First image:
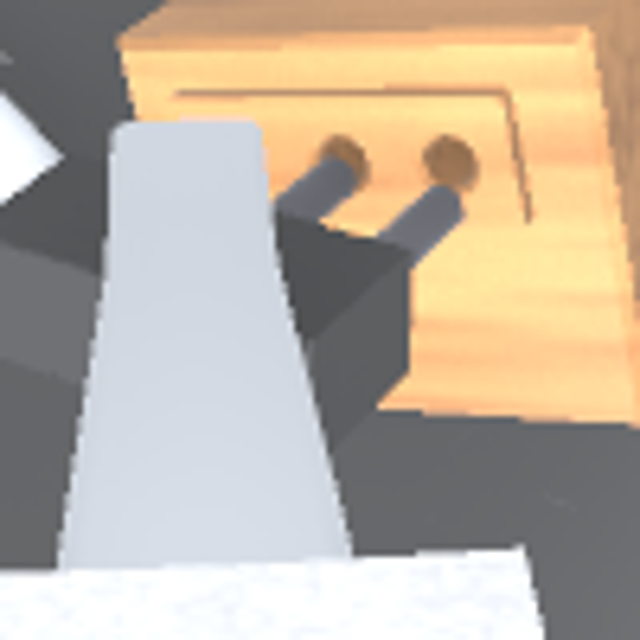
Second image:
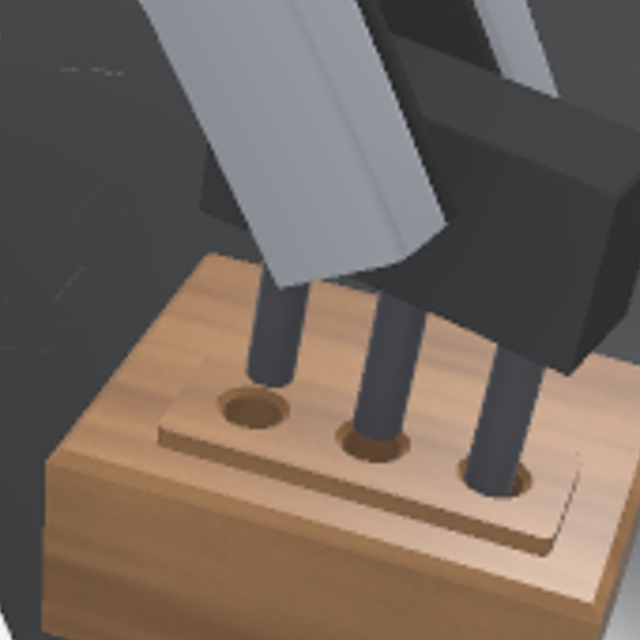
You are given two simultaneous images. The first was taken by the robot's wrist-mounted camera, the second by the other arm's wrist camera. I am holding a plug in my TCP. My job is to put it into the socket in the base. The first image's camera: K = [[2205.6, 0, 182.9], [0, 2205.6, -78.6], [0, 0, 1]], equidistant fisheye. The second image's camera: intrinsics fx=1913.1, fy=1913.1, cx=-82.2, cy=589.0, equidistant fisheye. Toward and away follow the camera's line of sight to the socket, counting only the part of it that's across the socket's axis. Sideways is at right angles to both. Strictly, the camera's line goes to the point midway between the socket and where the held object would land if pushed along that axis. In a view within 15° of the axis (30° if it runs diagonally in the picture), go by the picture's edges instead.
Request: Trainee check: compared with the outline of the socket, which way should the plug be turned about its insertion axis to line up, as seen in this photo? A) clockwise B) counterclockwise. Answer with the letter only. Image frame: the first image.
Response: B
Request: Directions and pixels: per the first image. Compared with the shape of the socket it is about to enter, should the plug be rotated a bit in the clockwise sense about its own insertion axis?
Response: No
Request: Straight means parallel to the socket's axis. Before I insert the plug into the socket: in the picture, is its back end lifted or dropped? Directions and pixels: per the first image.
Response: Lifted
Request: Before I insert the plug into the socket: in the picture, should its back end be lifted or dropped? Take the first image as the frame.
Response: Dropped
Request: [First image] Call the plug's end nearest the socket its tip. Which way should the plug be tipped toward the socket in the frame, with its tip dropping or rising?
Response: rising
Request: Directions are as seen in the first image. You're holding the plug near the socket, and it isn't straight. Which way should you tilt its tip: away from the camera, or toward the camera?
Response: away
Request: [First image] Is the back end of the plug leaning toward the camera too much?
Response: No
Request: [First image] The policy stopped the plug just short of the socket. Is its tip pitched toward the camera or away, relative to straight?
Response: Its tip is pitched toward the camera.
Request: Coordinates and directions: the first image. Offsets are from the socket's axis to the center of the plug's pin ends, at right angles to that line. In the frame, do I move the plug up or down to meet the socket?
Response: up
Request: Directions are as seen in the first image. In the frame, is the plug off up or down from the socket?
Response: down
